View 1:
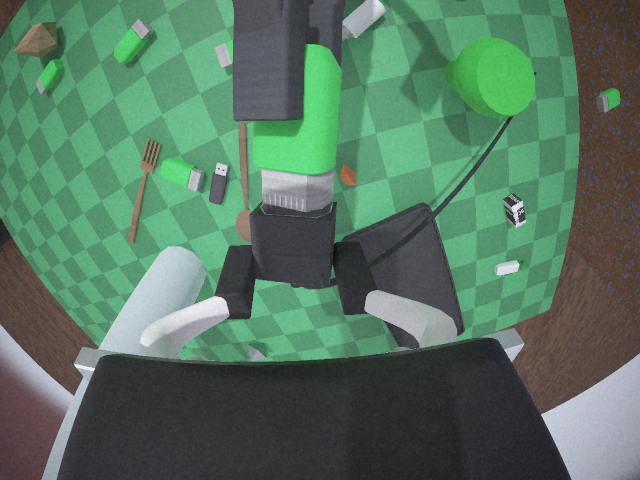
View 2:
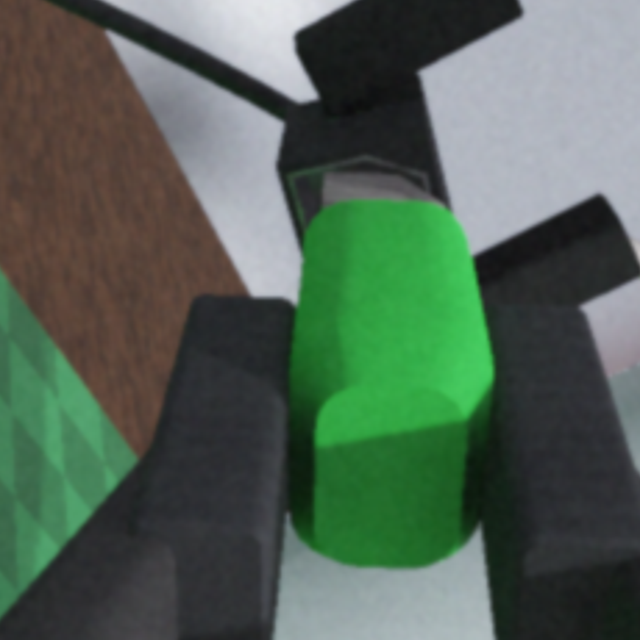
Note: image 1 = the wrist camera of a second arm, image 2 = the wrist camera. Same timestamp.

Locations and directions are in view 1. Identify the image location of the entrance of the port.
[295, 207]

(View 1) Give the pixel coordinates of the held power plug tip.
[293, 201]

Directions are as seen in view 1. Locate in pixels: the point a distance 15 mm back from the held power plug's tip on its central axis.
[294, 154]

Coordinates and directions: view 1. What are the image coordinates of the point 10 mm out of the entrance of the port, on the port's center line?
[295, 177]

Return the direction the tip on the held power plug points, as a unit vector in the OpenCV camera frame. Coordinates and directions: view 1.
[-0.05, 0.88, 0.47]

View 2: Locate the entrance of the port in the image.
[378, 255]

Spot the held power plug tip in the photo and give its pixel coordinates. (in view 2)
[381, 266]

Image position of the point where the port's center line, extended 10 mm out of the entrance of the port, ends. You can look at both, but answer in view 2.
[378, 291]

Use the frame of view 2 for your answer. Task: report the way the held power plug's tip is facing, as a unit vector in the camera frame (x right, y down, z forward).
[0.02, -0.42, 0.91]

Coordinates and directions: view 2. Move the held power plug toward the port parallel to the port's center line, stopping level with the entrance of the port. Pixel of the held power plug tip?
[381, 259]

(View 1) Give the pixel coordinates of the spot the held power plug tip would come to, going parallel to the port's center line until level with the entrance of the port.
[293, 207]

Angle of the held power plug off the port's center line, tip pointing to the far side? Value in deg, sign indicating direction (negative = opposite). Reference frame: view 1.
1

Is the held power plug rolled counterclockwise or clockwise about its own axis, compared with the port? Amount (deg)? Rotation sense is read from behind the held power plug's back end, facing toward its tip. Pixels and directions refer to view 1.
16 degrees clockwise

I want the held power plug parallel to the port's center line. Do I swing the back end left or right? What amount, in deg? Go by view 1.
1 degree left
